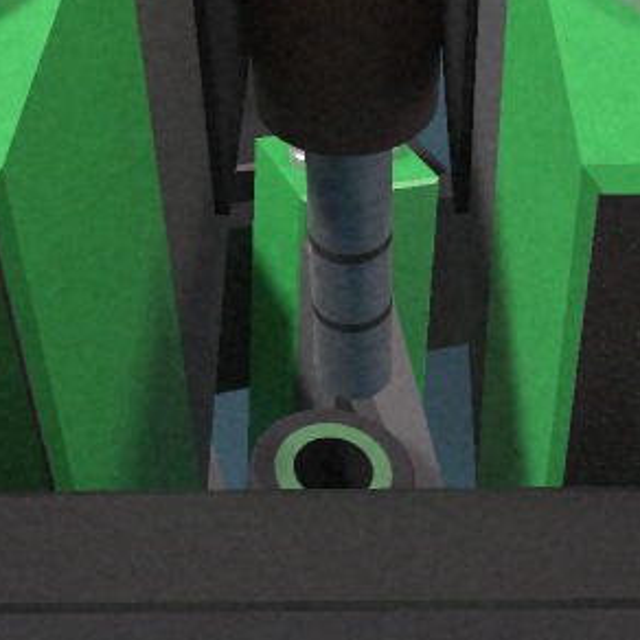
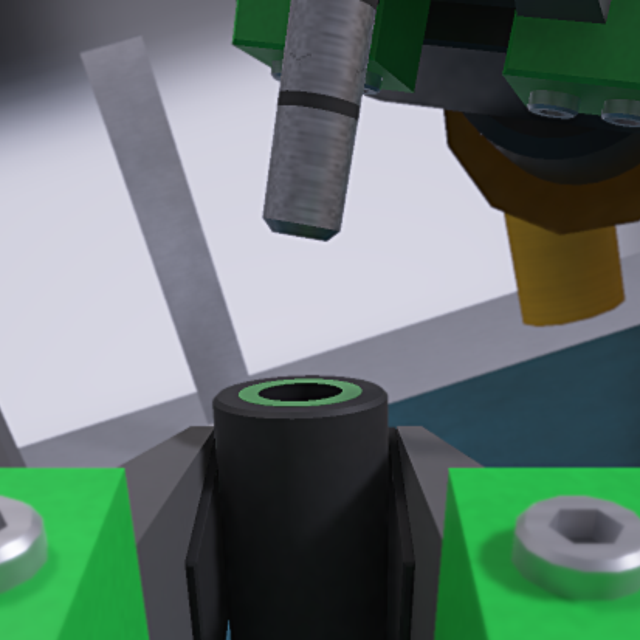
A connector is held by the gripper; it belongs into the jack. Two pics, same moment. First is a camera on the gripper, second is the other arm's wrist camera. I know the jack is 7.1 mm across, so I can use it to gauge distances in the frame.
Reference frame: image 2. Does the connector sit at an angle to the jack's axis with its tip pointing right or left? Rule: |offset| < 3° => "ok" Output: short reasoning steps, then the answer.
Tip at [299, 237]
10 mm back along its center line: [319, 100]
If it were straight, that would be at [294, 97]
The difference has a component of 25.1 px right
At about 13.12 px/mm, that's 25.1 / 13.12 = 1.9 mm
Its back end leans asin(1.9 / 10) = 11° that way, so its tip points left
So: left

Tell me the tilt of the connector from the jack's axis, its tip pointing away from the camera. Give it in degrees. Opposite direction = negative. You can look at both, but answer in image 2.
-4

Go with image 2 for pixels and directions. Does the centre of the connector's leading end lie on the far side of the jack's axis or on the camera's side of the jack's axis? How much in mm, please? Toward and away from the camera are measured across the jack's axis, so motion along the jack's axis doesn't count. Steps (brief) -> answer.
Image 2: tip at [299, 237], jack at [300, 392]
Image 1: tip at [353, 375], jack at [333, 468]
Let g be the gap along the axis, d the offset away from image 2's camera, and s the offset to the right in image 2
s ≈ 0.4 mm
In image 2 it looks 12.2 mm out along the axis: 0.98 g + 0.22 d = 12.2
In image 1 it looks 7.3 mm out along the axis: 0.68 g - 0.64 d - 0.37 s = 7.3
Solving: g = 12.2 mm, d = 1.3 mm
So: far side, 1.3 mm

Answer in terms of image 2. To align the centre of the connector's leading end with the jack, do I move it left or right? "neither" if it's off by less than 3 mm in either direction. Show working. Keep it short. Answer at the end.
Tip at [299, 237], jack at [300, 392]
Gap along the axis ≈ 12.2 mm
Pushed straight in, it lands at [305, 388]
Its miss has a component of 5.0 px right
Scale that way ≈ 11.8 px/mm
Offset = 5.0 / 11.8 = 0.4 mm
So: neither
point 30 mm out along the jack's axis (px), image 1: [384, 192]
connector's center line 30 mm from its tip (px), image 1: [347, 94]
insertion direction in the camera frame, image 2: [0.03, 0.92, 0.39]
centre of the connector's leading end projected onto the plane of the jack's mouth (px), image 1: [334, 481]
